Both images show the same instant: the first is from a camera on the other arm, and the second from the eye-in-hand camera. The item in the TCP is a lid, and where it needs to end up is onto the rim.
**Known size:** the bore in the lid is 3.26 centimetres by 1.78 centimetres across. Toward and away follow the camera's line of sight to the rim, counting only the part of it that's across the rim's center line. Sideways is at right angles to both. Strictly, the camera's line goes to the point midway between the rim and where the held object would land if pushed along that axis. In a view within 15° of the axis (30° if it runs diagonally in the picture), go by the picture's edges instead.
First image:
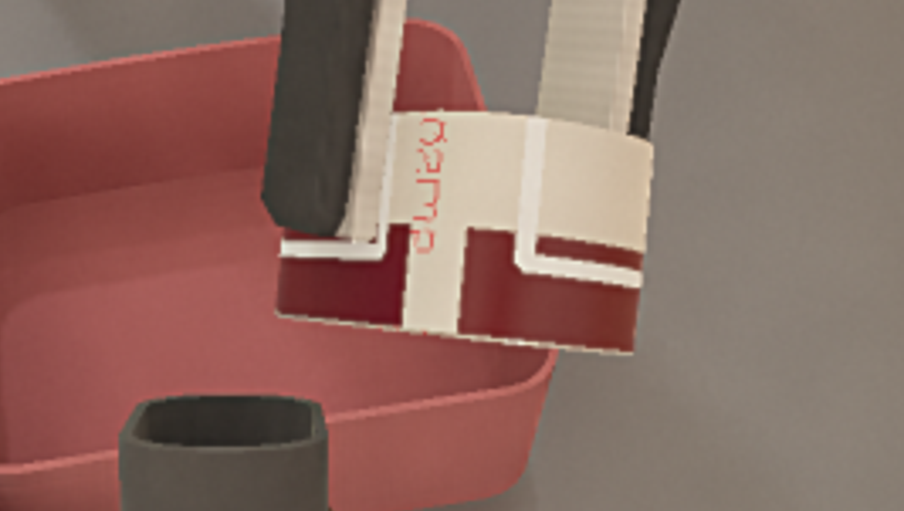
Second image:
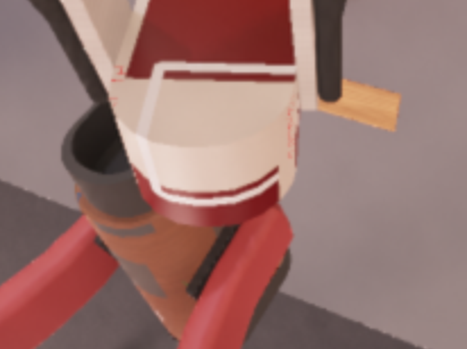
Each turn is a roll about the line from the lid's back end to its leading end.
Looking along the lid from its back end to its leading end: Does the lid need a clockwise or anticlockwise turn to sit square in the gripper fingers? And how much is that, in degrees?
0.3 deg anticlockwise
